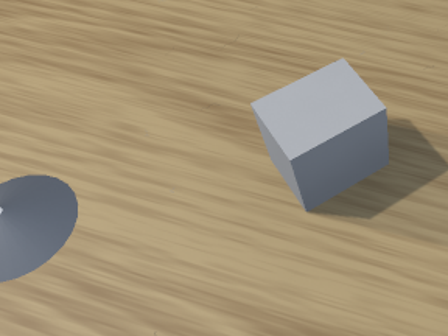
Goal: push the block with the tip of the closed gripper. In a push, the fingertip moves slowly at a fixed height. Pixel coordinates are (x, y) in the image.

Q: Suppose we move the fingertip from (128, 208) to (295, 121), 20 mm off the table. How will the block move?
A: It slides, and turns clockwise by about 35° (seen from above).
